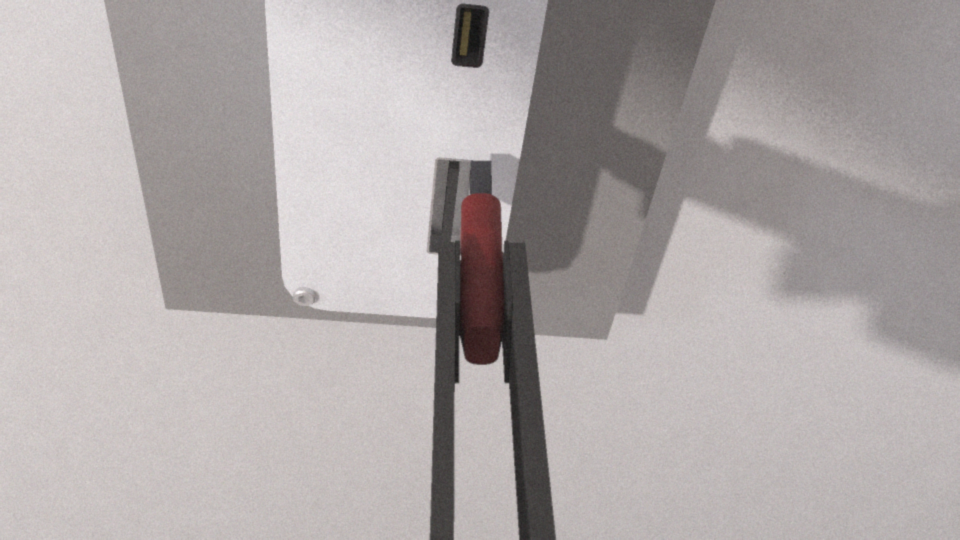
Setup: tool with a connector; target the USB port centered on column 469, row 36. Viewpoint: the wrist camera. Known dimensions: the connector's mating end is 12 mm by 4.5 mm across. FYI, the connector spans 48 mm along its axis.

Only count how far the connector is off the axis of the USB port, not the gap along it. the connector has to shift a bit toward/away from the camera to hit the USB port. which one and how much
toward, 32 mm
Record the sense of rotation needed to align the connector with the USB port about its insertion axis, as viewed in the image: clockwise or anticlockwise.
clockwise
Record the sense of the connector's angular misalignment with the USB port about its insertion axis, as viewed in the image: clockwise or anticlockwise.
anticlockwise
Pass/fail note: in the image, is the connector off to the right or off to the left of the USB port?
Off to the right
